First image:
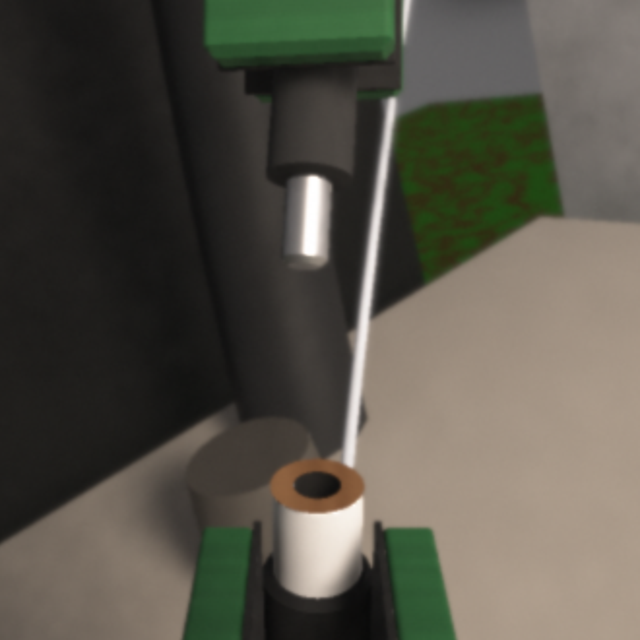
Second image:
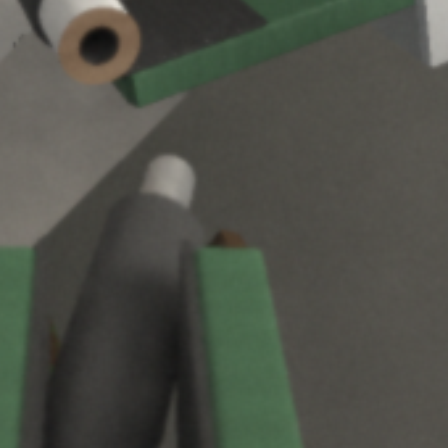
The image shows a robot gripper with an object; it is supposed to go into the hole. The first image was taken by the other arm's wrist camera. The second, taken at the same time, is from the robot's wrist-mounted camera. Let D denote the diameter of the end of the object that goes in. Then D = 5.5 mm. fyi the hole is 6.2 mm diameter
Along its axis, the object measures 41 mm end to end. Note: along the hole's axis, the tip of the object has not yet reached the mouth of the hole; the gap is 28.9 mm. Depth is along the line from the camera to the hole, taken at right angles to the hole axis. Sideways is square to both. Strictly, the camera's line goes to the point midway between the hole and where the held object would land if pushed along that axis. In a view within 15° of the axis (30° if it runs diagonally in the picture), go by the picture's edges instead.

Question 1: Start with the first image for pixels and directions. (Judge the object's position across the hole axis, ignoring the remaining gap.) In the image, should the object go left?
No

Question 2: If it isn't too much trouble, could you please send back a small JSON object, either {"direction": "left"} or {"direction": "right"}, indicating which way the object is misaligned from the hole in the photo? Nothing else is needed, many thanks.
{"direction": "left"}

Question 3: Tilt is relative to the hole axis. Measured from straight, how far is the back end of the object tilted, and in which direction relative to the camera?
30°, away from the camera

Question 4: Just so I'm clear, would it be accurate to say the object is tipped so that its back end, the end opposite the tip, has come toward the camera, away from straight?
No

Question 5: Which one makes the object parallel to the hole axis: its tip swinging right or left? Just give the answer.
right

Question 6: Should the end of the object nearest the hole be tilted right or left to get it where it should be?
right

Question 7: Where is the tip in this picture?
(303, 266)

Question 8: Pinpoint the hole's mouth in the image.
(317, 484)

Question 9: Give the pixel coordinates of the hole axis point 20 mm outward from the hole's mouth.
(317, 337)

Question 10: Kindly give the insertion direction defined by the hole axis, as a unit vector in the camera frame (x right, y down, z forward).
[0.00, 0.97, 0.25]

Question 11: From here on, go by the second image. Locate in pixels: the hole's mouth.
(99, 45)

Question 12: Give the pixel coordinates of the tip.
(172, 172)

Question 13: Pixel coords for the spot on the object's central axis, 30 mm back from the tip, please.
(113, 378)

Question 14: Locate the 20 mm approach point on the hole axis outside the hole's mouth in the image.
(145, 119)

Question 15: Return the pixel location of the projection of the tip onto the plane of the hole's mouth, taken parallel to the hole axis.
(99, 56)

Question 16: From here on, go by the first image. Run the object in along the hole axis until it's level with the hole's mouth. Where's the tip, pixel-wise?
(304, 484)

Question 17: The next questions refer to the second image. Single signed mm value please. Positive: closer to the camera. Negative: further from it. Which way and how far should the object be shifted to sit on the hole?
1.5

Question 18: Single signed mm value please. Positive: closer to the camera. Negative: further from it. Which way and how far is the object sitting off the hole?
-1.5

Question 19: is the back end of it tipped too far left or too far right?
left

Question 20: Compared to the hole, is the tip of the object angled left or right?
Right.
